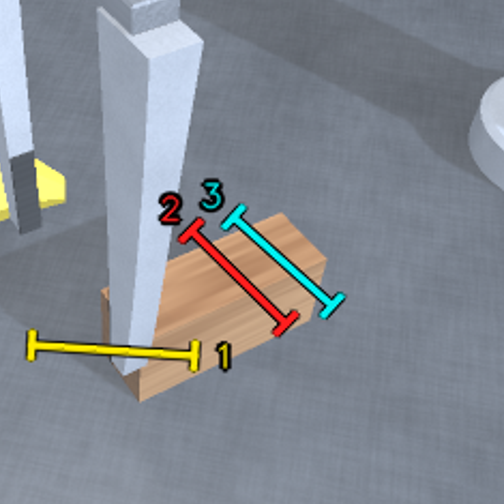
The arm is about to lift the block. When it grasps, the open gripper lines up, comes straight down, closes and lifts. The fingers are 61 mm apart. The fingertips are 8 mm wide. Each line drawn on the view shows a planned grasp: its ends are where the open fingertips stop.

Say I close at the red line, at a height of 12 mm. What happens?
It's held firmly, and lifts cleanly.
